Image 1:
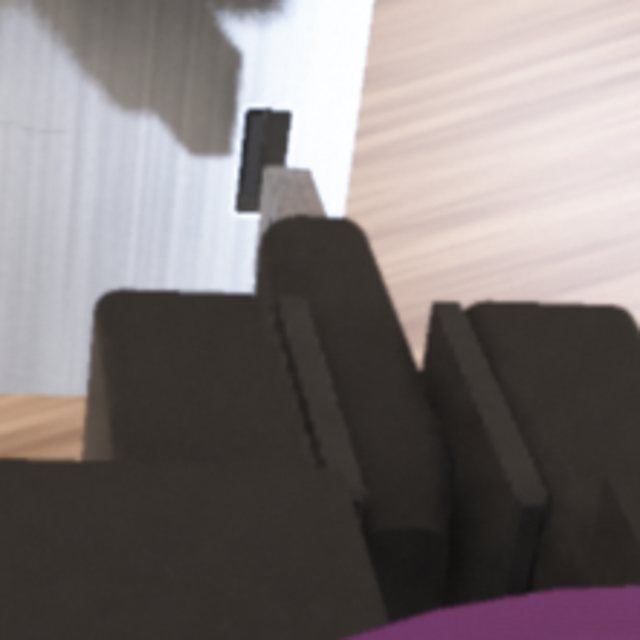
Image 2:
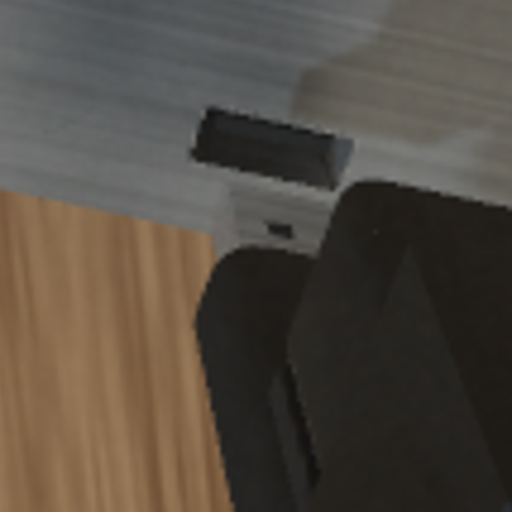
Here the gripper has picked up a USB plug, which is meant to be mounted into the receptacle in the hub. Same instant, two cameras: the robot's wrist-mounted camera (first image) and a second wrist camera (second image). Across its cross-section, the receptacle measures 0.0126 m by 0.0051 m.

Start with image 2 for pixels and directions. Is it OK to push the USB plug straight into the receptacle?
Yes. It's lined up and straight, so push it straight in.
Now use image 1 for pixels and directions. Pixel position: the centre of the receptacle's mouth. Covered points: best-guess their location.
x=263, y=161
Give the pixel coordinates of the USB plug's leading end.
x=281, y=219
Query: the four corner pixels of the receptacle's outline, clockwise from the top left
x=244, y=106, x=294, y=108, x=281, y=215, x=232, y=213
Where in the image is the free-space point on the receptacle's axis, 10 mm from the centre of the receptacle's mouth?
x=280, y=217
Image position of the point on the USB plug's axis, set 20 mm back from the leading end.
x=323, y=353
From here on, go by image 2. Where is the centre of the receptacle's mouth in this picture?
x=271, y=149
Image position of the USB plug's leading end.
x=292, y=220
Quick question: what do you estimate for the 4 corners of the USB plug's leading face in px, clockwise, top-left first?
x=225, y=178, x=376, y=211, x=358, y=260, x=208, y=228
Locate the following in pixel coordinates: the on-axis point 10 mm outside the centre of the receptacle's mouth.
x=292, y=218
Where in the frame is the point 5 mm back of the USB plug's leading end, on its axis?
x=303, y=257
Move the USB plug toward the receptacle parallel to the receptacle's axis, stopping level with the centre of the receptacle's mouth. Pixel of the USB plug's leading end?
x=270, y=149
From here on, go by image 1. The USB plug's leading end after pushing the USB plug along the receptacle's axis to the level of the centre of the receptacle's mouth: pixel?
x=263, y=162
